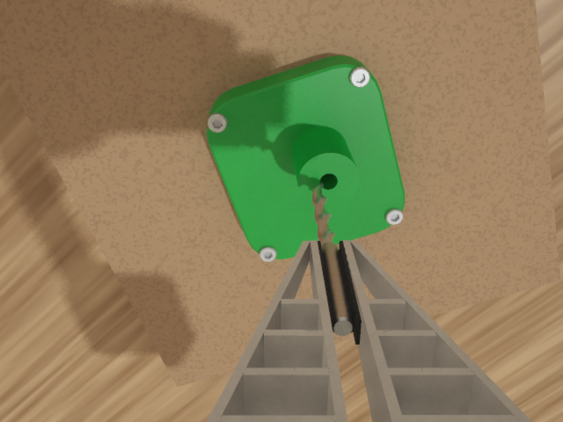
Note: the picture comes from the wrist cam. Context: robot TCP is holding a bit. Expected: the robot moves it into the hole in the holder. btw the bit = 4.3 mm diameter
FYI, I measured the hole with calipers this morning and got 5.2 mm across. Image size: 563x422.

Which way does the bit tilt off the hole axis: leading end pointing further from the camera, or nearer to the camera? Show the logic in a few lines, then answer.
If it were straight, the bit would be seen about 27° from end-on
It's seen about 22° from end-on
Its rear end leans 27 - 22 = 5° nearer to the camera, so its leading end points further from the camera
=> Further
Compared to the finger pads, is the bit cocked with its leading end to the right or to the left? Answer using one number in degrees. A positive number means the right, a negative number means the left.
0
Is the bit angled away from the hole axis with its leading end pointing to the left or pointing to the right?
Right
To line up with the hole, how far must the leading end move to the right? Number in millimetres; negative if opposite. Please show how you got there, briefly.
Leading end at [317, 188], hole at [328, 181]
Gap along the axis ≈ 2.3 mm
Pushed straight in, it lands at [316, 184]
Its miss has a component of 12.3 px to the left
Scale that way ≈ 3.44 px/mm
Offset = 12.3 / 3.44 = 3.6 mm
=> 3.6
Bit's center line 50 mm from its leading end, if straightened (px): [344, 291]
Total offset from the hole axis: 3.6 mm
